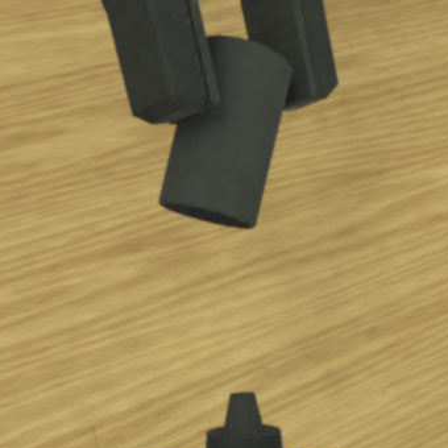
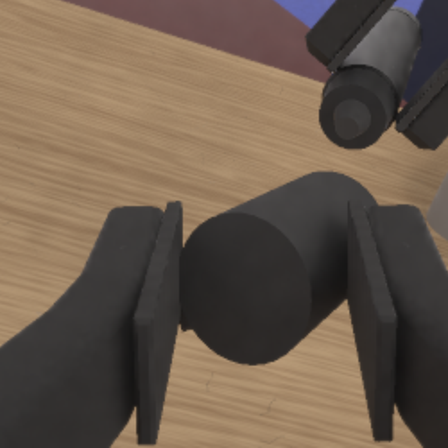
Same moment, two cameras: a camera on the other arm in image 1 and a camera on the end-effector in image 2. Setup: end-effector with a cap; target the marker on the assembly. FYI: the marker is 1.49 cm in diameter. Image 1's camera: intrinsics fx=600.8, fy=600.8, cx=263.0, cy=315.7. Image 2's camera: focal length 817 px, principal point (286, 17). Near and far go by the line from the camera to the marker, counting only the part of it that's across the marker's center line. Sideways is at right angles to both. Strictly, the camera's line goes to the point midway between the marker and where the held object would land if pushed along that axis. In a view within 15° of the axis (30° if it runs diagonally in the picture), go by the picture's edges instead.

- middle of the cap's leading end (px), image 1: (207, 216)
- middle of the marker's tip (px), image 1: (242, 393)
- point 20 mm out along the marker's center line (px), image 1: (238, 281)
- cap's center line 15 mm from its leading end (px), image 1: (225, 135)
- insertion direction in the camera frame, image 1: [0.04, 1.00, 0.01]
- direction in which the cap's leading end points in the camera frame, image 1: [-0.23, 0.97, 0.01]
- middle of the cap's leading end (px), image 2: (330, 230)
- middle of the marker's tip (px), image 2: (346, 128)
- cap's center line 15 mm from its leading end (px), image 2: (289, 256)
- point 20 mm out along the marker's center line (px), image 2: (327, 166)
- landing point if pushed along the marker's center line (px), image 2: (359, 155)
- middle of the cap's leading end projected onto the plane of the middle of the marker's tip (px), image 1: (213, 393)

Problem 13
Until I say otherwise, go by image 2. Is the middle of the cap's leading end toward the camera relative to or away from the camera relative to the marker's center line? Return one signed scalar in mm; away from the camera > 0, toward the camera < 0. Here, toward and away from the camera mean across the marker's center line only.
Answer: +3.9

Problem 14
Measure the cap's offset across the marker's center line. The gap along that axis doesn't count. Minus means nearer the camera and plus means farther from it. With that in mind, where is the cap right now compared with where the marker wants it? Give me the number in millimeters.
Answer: +3.9 mm

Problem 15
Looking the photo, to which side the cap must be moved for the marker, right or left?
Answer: Left

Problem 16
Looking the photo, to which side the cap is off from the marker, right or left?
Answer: Right

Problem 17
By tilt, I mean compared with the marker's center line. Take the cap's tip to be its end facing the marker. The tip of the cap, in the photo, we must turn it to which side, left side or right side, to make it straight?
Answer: left

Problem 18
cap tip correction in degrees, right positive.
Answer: -14.4

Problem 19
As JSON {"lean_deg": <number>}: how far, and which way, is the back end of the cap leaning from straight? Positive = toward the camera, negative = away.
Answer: {"lean_deg": 5.2}

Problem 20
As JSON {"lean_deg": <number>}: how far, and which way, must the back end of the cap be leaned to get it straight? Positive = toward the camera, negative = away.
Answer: {"lean_deg": -5.2}

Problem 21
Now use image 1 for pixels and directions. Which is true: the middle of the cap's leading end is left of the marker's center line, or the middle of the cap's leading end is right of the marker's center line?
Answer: left
